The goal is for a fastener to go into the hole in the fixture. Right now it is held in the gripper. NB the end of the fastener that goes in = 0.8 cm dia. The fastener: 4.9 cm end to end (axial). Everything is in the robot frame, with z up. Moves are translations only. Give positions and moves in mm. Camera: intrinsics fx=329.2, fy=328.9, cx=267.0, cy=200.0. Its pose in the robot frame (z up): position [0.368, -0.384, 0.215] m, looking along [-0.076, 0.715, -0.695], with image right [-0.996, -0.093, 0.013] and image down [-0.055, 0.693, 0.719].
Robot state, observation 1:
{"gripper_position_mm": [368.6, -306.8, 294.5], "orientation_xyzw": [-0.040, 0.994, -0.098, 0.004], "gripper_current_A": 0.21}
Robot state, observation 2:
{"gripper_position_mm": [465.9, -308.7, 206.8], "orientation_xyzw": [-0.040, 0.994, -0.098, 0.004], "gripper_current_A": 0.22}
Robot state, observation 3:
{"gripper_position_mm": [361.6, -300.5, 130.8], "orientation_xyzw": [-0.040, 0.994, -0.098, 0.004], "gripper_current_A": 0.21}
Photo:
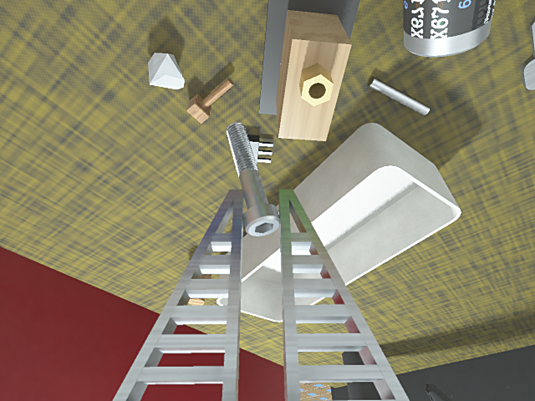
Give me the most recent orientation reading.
[-0.040, 0.994, -0.098, 0.004]

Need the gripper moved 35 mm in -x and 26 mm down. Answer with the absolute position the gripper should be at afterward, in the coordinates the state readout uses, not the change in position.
[326.6, -300.5, 104.8]

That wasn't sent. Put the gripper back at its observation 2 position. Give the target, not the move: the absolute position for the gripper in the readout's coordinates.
[465.9, -308.7, 206.8]
